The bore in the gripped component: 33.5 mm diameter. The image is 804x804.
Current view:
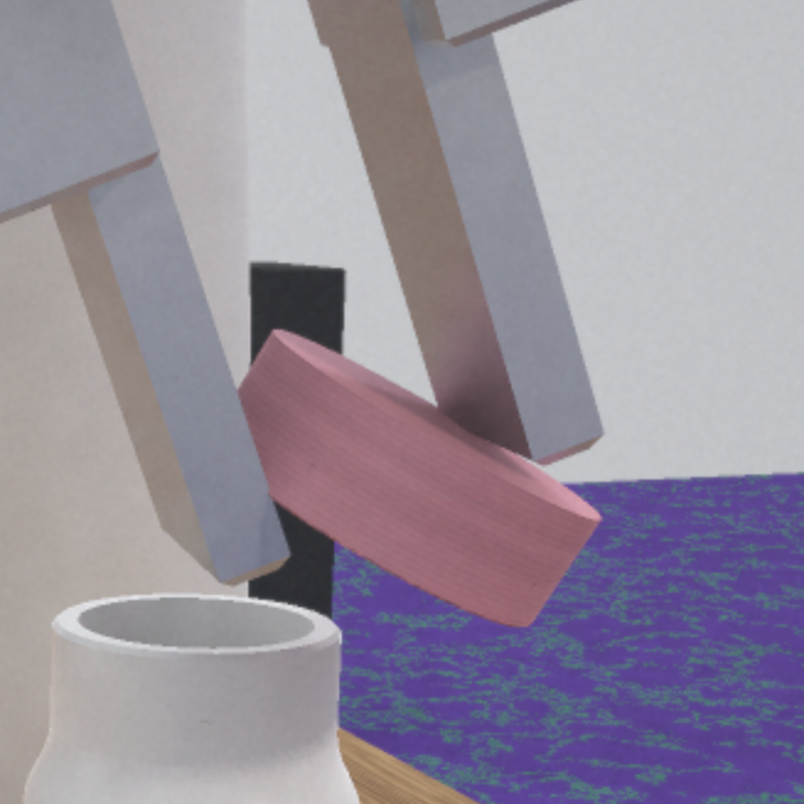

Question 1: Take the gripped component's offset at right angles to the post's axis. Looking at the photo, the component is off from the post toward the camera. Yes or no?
Yes
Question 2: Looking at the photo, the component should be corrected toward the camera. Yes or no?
No
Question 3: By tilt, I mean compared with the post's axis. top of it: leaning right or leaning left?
right
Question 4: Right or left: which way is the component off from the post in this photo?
It's off to the right.
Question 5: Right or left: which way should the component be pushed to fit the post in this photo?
It should be pushed to the left.
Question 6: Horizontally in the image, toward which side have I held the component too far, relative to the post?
The right.
